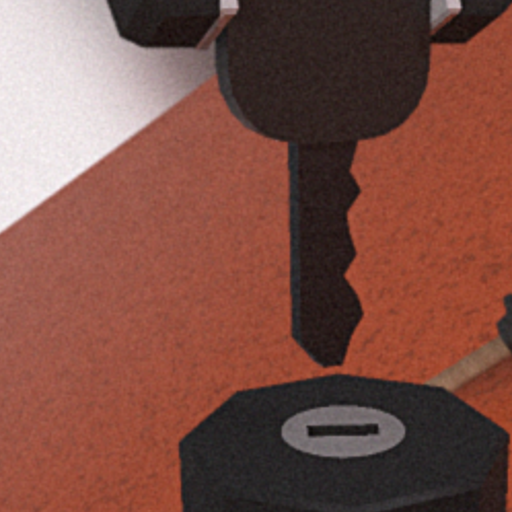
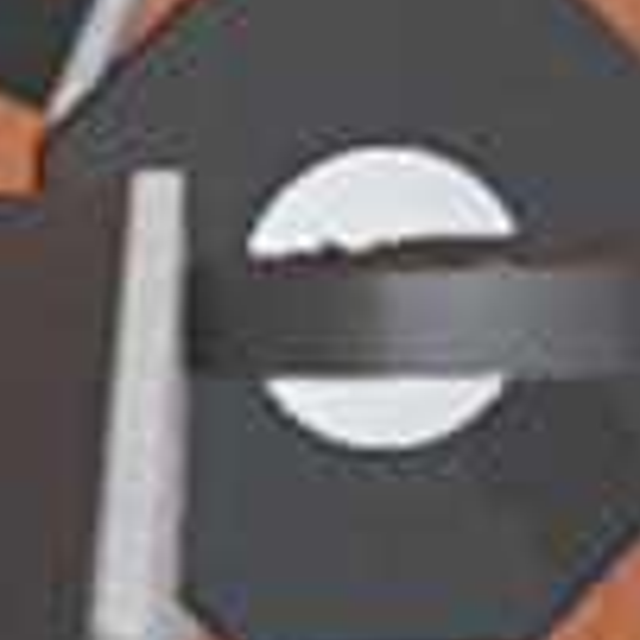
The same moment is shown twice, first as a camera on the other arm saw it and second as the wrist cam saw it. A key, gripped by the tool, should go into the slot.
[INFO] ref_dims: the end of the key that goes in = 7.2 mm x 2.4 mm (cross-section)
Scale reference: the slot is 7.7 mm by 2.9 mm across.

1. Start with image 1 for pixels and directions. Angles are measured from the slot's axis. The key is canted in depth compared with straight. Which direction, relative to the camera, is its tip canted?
Toward the camera
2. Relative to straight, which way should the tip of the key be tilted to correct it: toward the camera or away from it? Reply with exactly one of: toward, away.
away
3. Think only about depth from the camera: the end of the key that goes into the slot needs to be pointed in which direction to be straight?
Away from the camera
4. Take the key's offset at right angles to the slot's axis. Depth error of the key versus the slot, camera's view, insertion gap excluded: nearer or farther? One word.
nearer
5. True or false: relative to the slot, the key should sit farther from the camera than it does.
True
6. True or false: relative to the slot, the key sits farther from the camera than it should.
False
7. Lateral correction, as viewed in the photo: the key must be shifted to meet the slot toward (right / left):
Right
